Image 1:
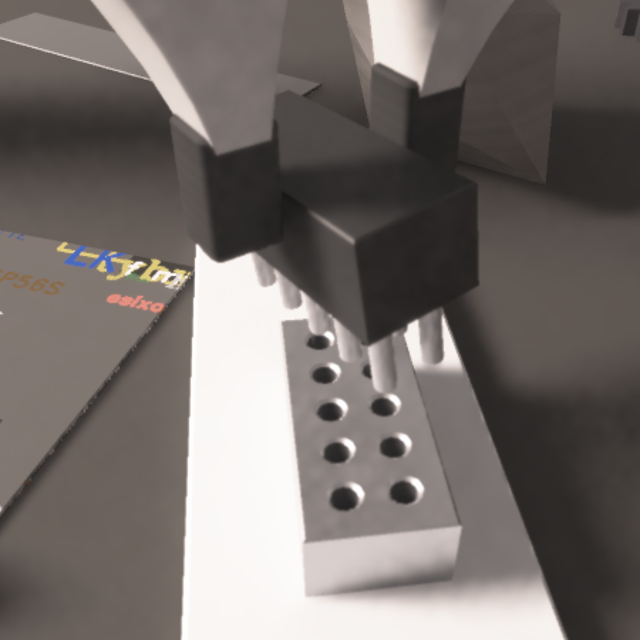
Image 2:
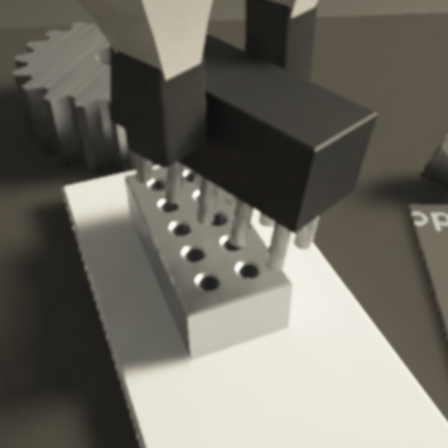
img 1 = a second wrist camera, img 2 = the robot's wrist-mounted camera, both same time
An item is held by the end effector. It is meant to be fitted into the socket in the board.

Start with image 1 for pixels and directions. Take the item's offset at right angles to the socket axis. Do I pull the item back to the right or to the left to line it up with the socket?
right
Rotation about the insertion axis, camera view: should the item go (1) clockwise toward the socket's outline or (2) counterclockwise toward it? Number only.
1
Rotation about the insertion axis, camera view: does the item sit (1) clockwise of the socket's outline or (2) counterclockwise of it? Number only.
2
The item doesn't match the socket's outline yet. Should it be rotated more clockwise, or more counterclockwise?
It should be rotated more clockwise.
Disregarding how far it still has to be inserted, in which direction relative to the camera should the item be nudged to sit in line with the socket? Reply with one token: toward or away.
toward
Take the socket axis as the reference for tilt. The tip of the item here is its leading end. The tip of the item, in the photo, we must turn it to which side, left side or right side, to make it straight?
left
